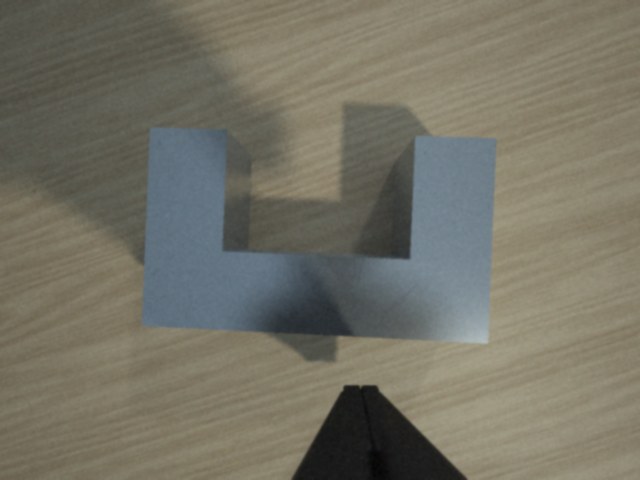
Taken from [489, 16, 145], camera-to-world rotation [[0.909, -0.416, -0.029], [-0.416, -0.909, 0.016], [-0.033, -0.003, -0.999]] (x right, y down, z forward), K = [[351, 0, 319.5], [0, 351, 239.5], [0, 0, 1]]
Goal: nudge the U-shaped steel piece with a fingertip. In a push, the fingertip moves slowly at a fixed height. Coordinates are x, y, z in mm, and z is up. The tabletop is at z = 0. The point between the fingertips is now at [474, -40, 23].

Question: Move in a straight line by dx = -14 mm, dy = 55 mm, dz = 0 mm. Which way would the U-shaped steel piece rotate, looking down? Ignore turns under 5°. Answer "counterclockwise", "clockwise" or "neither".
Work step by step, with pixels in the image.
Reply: The push goes from [360, 404] to [257, 277].
In the image, it goes mostly up.
The center of mass is at [317, 251].
The push's line passes left of the center of mass.
Pushing up, left of the center of mass, turns it clockwise.
Answer: clockwise

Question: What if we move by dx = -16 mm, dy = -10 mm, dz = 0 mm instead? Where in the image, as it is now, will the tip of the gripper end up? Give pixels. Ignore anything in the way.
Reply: [331, 448]
